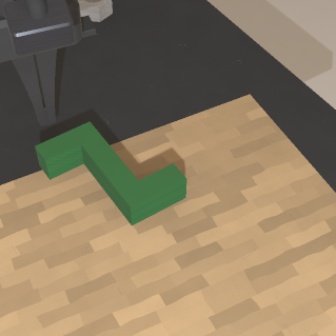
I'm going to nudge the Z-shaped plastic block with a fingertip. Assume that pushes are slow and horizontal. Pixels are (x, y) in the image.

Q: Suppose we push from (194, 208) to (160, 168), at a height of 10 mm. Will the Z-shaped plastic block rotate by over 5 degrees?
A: Yes.
